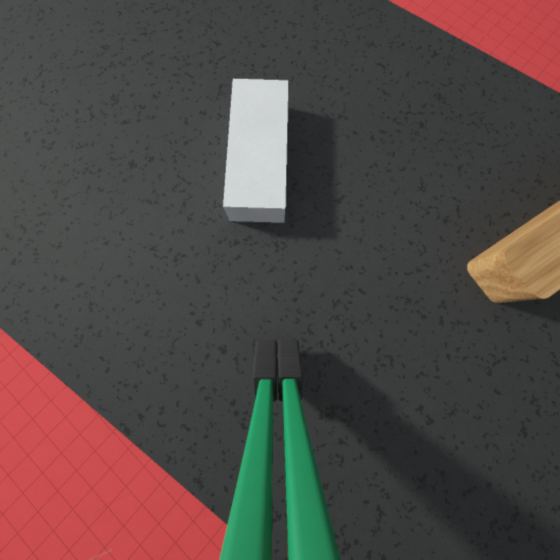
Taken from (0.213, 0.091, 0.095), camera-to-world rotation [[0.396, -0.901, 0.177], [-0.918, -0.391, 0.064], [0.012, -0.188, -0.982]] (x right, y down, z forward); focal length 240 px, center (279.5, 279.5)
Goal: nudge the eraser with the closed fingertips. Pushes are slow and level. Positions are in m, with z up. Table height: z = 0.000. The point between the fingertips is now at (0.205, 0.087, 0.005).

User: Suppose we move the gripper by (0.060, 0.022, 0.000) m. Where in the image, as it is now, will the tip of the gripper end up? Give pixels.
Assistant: (285, 189)

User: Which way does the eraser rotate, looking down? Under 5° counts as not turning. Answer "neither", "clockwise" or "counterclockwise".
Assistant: counterclockwise
